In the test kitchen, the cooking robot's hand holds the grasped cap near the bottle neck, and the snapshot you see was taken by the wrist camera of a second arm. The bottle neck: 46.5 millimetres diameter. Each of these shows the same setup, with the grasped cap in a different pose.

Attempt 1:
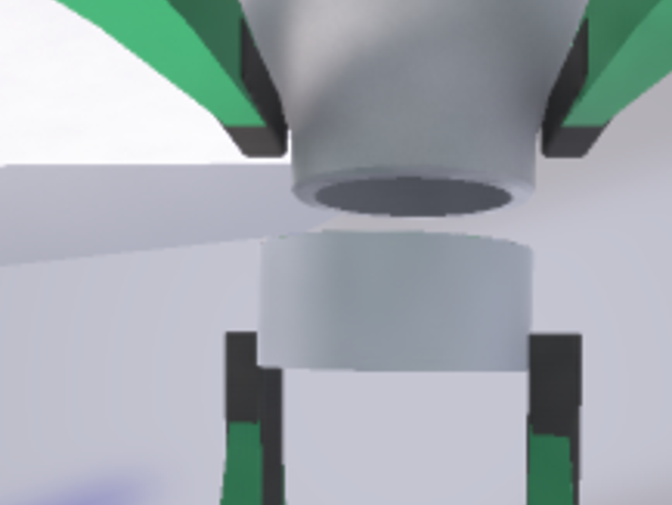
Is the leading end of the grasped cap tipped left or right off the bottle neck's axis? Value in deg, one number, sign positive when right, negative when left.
1
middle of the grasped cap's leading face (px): x=396, y=250
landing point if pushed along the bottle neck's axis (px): x=396, y=194

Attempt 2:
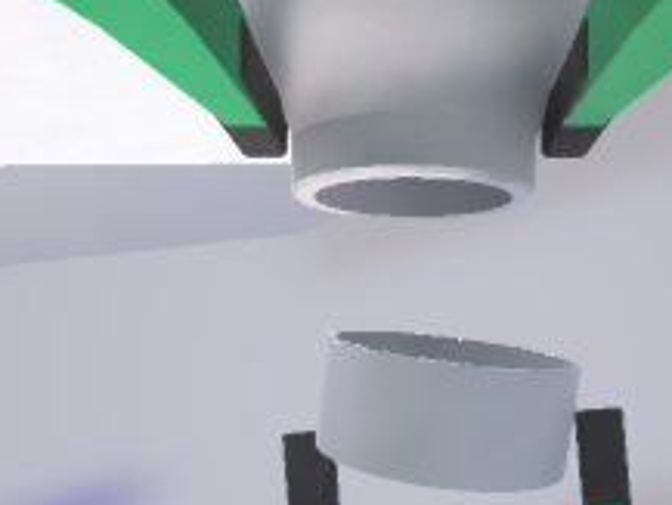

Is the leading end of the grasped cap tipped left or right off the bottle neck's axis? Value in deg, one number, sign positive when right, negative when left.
7
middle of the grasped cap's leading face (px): x=453, y=348
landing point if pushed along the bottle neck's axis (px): x=455, y=204

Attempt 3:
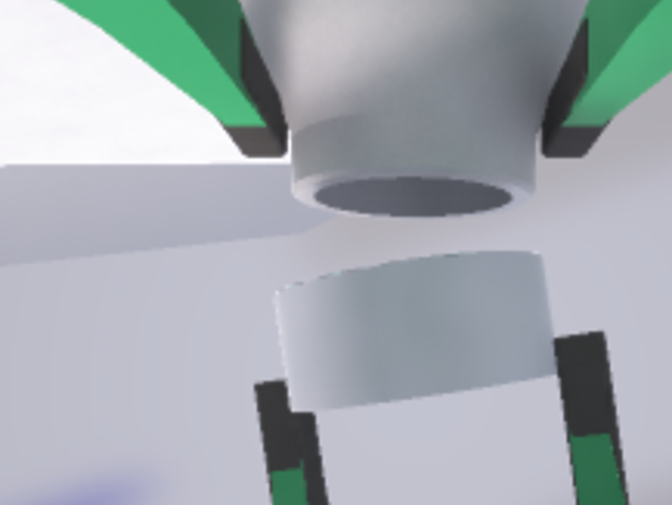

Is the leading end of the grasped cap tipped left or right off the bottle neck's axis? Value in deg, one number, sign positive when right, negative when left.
-9
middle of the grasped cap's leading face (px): x=408, y=279
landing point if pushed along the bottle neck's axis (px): x=409, y=197

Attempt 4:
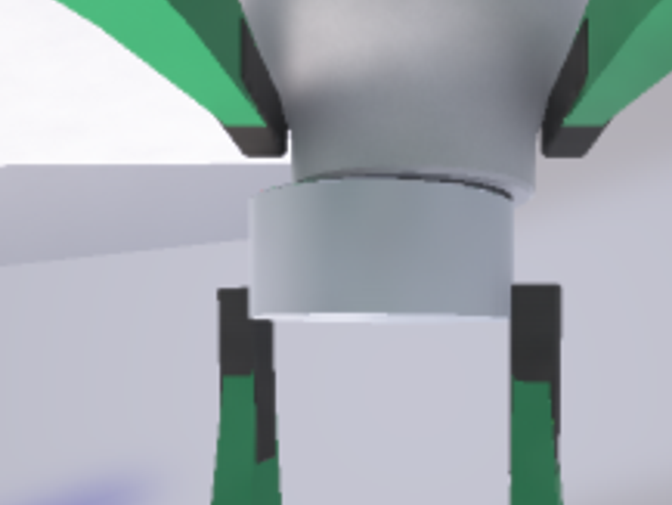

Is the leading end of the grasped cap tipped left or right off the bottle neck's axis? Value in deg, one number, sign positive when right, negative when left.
0
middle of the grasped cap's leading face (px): x=382, y=207
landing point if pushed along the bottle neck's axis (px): x=382, y=201
